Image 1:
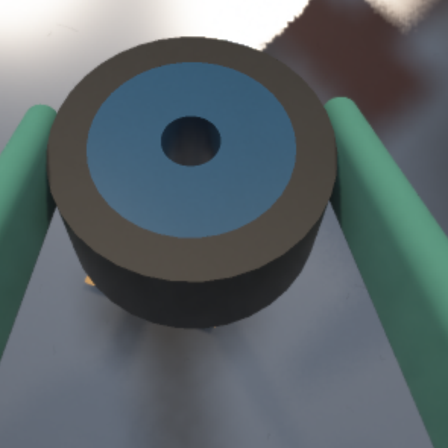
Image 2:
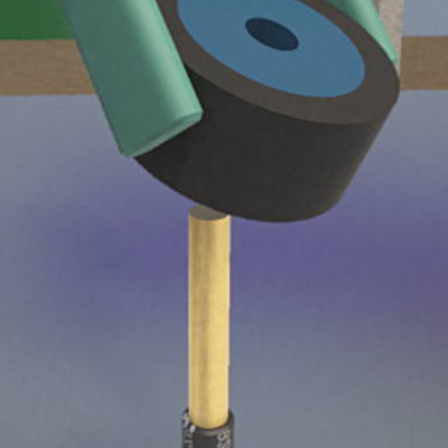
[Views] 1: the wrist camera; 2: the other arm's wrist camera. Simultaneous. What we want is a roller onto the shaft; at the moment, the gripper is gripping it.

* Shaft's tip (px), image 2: (209, 212)
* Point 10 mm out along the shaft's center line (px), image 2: (209, 163)
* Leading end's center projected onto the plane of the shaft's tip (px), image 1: (189, 207)
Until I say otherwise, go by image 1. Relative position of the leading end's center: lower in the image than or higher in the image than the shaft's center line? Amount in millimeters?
8.7 mm higher
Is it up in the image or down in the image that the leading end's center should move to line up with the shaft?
Down
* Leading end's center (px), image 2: (227, 131)
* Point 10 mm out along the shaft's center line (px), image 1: (169, 249)
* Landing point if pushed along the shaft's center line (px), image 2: (226, 232)
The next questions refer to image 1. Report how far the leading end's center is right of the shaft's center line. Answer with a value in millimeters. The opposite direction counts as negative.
4.4
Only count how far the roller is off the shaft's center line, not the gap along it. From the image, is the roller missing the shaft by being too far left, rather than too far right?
No
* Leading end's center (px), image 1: (192, 203)
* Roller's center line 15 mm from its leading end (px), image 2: (257, 65)
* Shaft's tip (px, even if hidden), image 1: (169, 247)
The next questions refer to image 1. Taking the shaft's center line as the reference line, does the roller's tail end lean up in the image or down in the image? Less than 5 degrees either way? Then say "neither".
Up
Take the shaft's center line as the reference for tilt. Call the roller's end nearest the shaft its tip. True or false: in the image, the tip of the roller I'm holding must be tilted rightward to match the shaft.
False
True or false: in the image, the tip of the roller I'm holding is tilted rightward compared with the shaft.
True
